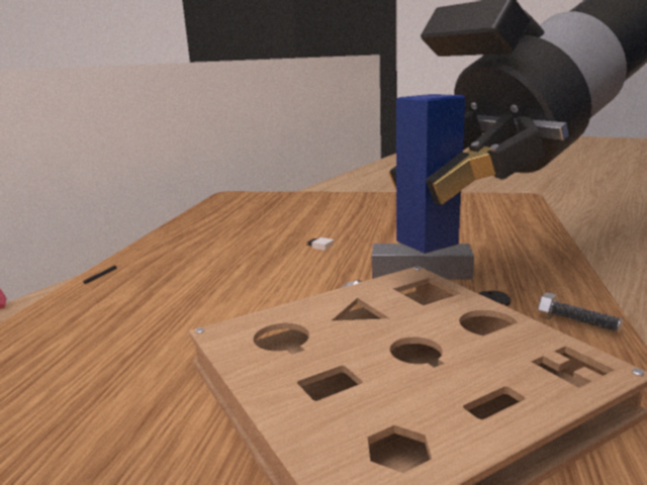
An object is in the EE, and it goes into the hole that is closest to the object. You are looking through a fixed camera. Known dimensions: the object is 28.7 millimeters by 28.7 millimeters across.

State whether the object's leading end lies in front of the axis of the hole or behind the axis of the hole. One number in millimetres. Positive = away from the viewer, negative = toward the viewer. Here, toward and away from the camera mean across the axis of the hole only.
0
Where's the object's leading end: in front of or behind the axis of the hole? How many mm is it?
0 mm
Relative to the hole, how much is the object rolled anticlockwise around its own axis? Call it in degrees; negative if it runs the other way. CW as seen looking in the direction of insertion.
0
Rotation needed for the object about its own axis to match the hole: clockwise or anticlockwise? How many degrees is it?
0 degrees
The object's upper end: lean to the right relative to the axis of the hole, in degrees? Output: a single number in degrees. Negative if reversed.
0
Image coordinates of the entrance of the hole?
[426, 290]
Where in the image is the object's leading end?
[427, 243]
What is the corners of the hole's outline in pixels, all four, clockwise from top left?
[392, 288], [429, 277], [461, 293], [423, 305]
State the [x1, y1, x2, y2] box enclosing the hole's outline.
[392, 277, 461, 305]
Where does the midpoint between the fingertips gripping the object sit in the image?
[414, 187]
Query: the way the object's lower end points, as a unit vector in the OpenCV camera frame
[0.04, 0.94, 0.33]
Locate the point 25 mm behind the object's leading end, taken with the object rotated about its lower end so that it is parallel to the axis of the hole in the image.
[427, 207]
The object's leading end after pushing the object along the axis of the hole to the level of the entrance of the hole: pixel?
[426, 290]
